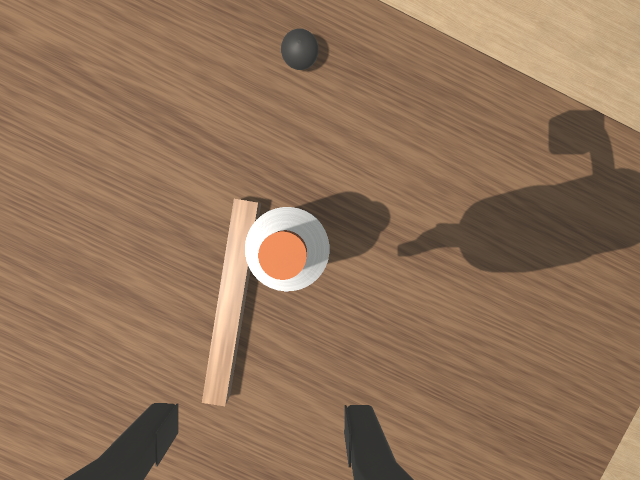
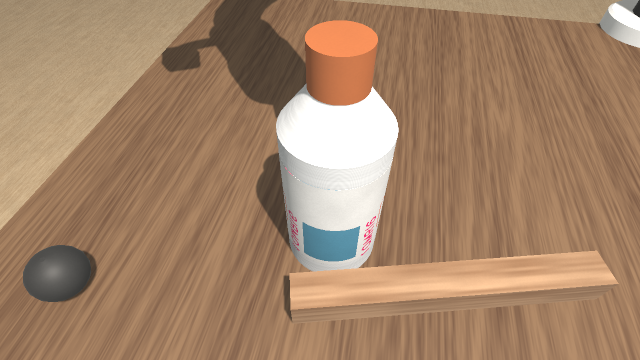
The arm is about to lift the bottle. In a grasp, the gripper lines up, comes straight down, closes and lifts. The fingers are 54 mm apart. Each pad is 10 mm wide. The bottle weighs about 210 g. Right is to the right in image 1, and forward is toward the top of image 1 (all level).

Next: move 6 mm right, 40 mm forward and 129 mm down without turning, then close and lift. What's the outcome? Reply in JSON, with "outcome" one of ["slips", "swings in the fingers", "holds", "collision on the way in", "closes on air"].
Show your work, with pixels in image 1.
Open fingertips: (254, 255) and (339, 256)
Their height above the table: 120 mm
Way in: clear.
The fingers overlap it by 23 mm from their tips.
Width at the pads: 28 mm
Once gripped, the pads press on it head-on.
Weight: about 210 g
Center of mass: (290, 244), 3 mm horizontally from the middle of where it's gripped
The pads can hold that.
Answer: {"outcome": "holds"}

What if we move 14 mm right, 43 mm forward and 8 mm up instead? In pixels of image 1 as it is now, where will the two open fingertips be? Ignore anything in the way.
(214, 293) and (394, 295)

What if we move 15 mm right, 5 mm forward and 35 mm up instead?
(191, 470) and (415, 471)

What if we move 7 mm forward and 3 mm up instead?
(174, 402) and (345, 403)

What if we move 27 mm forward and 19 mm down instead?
(193, 321) and (340, 322)

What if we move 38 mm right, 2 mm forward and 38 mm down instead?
(299, 366) and (427, 368)

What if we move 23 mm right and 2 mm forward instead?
(248, 410) and (413, 412)

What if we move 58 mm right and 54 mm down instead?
(344, 359) and (461, 360)
